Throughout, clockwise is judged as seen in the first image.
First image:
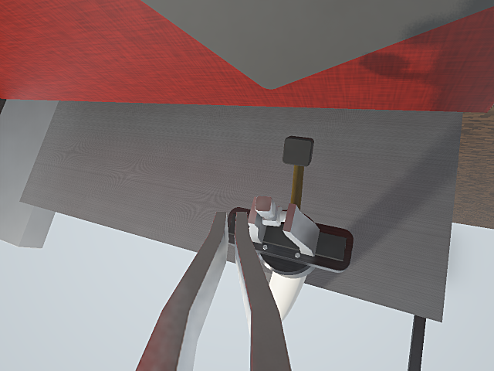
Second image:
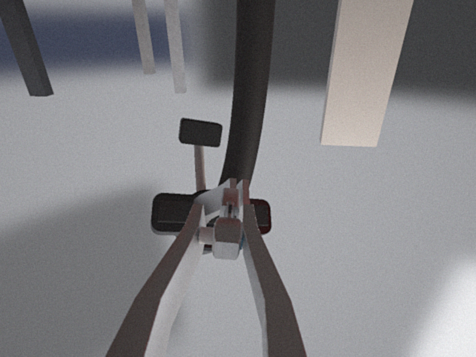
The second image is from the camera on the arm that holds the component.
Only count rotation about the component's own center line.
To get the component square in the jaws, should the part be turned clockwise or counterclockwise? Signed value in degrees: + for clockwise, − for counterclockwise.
+7
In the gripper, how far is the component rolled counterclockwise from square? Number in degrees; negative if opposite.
+7
